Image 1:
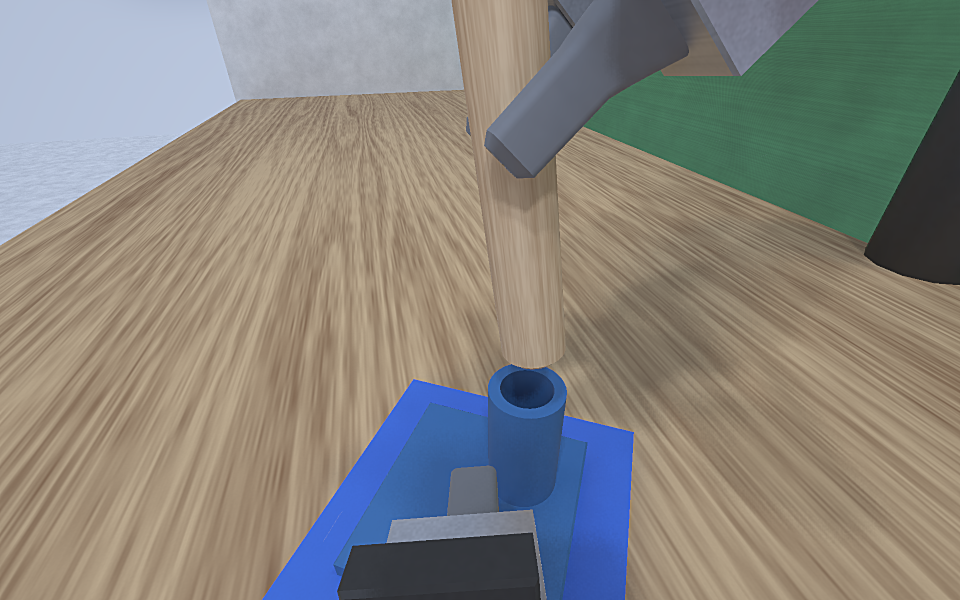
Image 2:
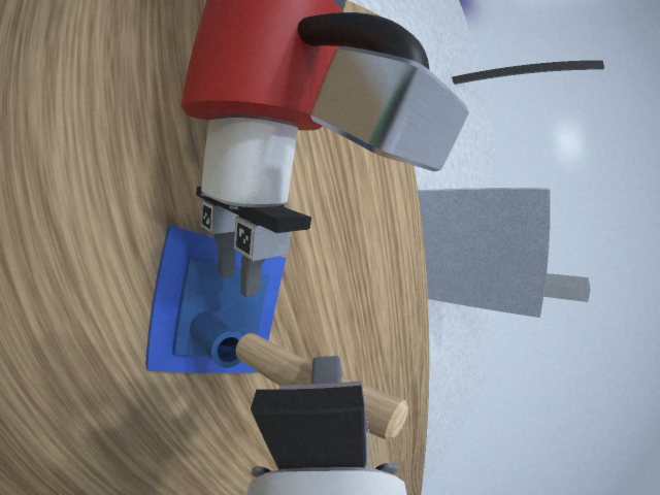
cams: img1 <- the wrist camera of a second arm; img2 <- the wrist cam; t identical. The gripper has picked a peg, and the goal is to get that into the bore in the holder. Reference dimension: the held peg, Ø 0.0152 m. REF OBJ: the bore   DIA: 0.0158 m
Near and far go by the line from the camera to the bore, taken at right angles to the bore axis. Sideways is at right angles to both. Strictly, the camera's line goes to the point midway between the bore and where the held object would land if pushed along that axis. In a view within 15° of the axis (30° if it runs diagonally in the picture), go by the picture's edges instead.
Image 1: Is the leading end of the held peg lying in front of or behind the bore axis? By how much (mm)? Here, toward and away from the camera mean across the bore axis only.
in front, 11.0 mm
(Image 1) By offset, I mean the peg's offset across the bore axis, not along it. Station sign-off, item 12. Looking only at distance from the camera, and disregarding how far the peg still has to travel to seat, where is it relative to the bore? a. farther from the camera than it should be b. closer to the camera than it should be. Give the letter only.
b
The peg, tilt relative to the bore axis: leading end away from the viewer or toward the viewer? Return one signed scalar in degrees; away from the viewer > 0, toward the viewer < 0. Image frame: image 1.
-2
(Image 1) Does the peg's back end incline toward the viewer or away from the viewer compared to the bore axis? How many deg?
away, 2°
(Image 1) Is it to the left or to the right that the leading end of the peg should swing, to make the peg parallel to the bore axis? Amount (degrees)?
left, 8°
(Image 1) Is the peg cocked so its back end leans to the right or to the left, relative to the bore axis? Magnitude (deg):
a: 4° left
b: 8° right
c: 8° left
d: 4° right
c
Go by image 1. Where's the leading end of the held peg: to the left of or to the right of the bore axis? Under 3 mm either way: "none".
none
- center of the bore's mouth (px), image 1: (527, 388)
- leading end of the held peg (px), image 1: (533, 353)
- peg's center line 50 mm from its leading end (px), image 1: (512, 135)
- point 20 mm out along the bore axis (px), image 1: (530, 333)
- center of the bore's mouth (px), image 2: (229, 350)
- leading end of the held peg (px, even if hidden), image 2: (246, 346)
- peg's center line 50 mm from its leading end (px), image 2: (326, 390)
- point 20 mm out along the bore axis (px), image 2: (246, 364)
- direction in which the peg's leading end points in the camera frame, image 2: [-0.79, -0.11, 0.60]
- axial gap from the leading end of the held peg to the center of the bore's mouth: 22.2 mm
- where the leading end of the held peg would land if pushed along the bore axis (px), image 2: (227, 332)
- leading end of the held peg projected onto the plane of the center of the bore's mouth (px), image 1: (529, 417)
